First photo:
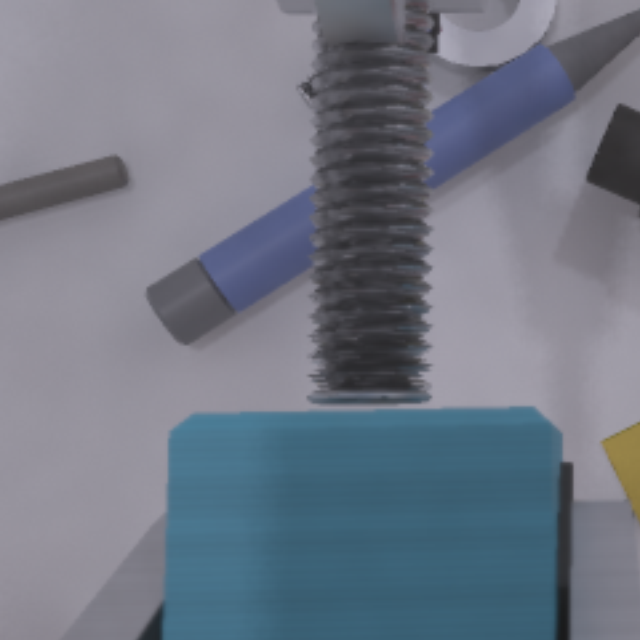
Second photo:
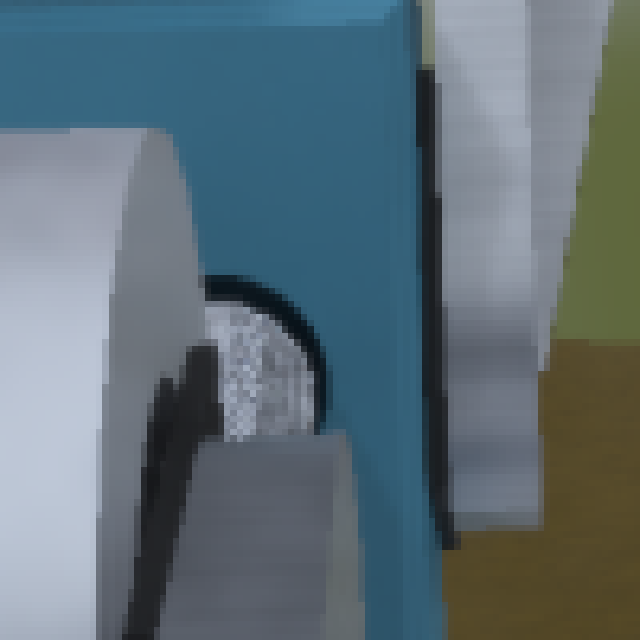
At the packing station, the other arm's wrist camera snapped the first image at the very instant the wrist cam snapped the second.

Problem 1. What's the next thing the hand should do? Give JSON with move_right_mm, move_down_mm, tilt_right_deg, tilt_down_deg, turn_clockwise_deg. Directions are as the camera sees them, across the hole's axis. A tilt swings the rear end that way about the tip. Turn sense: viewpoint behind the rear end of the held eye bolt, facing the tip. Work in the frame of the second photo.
{"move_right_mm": 0.0, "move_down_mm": -0.4, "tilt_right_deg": 0, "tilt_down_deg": 0, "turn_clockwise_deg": 0}
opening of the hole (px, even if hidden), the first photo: x=369, y=418
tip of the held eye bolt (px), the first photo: x=370, y=402
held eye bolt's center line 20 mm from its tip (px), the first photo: x=372, y=157
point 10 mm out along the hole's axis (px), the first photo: x=370, y=293
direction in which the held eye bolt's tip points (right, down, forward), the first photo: [0.02, 0.99, -0.14]
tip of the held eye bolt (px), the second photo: x=212, y=401
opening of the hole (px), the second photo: x=214, y=388
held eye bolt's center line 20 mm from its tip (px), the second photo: x=166, y=500
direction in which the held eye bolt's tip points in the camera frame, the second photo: [-0.03, -0.05, 1.00]
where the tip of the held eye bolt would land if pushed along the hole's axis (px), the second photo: x=214, y=395
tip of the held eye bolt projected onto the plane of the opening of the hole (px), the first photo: x=370, y=418
